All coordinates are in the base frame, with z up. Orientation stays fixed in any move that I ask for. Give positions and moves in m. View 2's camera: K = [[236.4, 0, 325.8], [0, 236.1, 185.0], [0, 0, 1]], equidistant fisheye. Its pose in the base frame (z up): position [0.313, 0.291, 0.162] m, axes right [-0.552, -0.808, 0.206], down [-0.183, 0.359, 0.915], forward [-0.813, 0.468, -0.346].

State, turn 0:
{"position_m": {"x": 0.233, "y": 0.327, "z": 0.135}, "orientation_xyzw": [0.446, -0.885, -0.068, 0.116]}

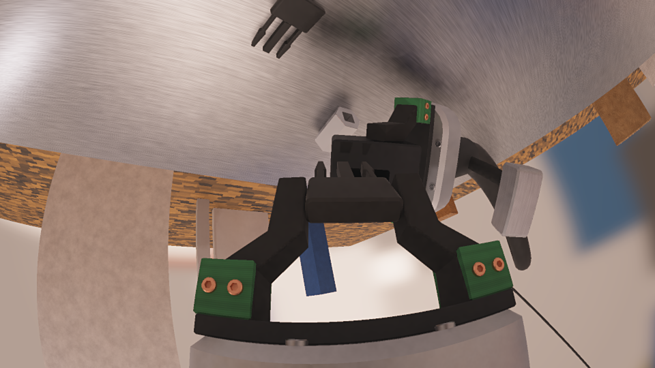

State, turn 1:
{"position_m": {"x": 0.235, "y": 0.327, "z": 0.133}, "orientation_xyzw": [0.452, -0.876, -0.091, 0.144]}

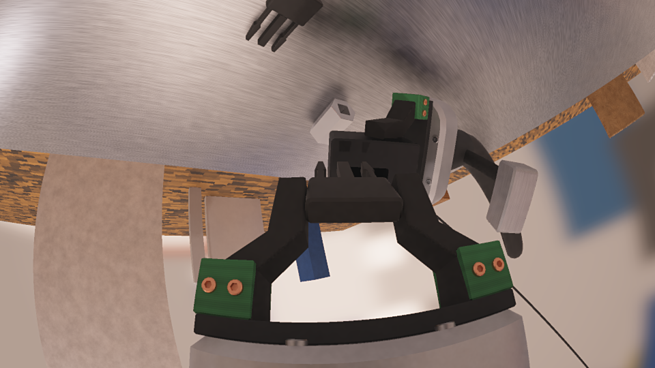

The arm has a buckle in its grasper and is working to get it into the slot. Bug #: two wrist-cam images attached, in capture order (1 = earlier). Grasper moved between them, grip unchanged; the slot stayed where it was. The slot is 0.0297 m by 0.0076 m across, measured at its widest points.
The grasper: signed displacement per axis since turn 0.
{"x": 0.002, "y": 0.000, "z": -0.002}
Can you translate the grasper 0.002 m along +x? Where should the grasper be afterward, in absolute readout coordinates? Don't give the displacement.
{"x": 0.237, "y": 0.327, "z": 0.133}
